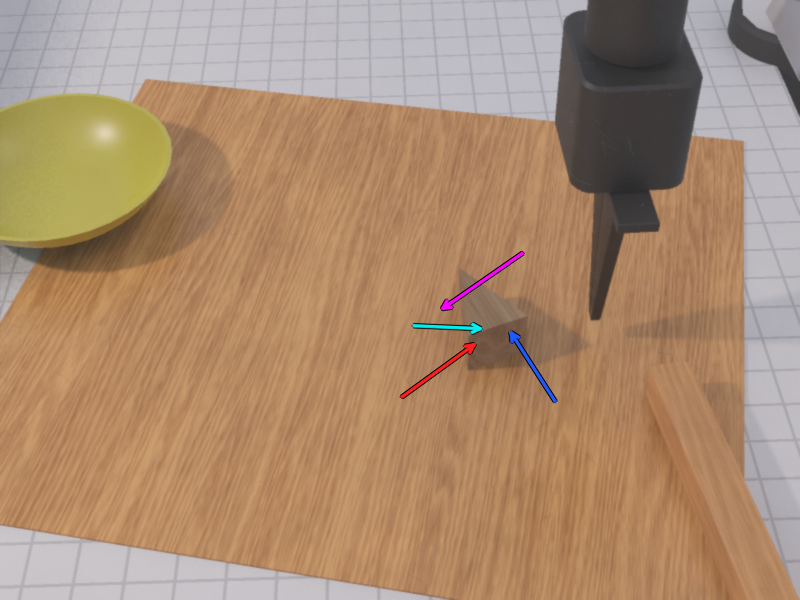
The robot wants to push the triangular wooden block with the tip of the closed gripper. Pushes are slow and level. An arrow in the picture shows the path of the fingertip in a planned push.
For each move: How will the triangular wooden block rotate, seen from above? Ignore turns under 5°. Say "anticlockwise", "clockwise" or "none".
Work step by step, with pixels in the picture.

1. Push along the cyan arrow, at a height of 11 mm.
Center of mass: (484, 323)
Path: (413, 325) to (480, 328)
The line of the push goes through the center of mass.
That leaves almost no lever to turn it.
Answer: none
